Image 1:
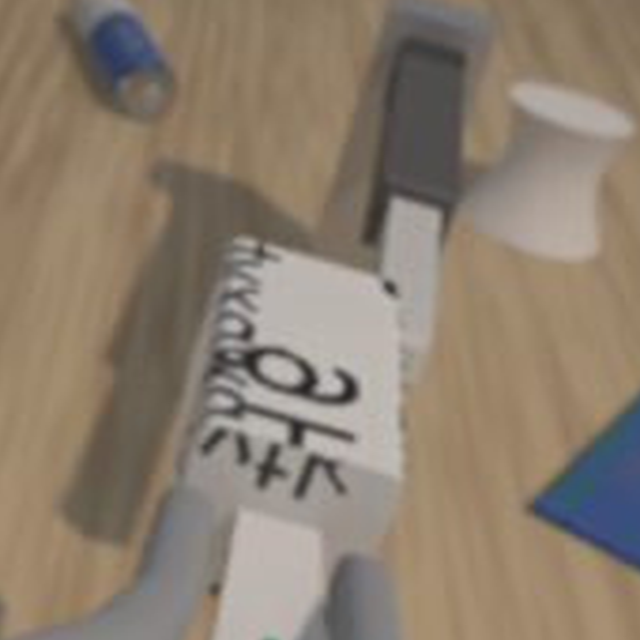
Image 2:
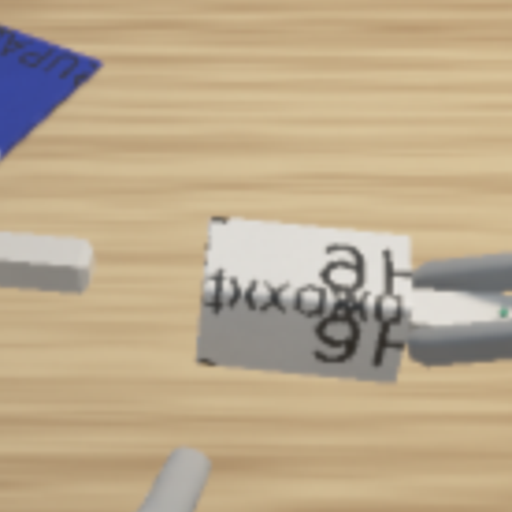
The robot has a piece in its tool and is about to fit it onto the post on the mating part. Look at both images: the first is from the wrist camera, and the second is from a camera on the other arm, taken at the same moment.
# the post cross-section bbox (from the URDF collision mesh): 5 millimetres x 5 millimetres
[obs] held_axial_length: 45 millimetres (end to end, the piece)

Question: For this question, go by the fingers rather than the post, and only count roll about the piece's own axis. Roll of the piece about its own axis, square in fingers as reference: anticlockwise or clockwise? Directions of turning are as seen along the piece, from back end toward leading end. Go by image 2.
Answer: anticlockwise
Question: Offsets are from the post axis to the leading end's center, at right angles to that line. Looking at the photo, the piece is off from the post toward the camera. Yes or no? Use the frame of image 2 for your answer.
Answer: Yes
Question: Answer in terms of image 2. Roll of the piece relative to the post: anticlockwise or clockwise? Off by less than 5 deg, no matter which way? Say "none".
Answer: none
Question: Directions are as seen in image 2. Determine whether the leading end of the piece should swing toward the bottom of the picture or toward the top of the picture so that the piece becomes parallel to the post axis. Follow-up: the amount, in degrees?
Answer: down, 1 deg
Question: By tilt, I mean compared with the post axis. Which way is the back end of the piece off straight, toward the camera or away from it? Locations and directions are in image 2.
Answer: Away from the camera, by 8°.
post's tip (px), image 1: (394, 360)
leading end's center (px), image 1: (292, 329)
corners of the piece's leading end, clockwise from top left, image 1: (233, 233), (403, 282), (348, 420), (185, 373)
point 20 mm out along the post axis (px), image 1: (381, 476)
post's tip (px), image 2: (91, 267)
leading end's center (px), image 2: (202, 290)
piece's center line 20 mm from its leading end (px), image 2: (369, 306)
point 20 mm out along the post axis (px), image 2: (244, 281)
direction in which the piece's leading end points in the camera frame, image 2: [-0.99, -0.10, -0.01]
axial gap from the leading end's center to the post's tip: 17 mm
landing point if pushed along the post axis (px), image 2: (67, 277)
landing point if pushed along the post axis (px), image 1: (312, 247)
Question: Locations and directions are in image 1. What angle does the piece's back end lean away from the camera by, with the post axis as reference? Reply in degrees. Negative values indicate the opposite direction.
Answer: 7
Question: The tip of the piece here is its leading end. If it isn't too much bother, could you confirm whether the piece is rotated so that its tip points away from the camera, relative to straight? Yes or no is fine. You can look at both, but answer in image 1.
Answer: No
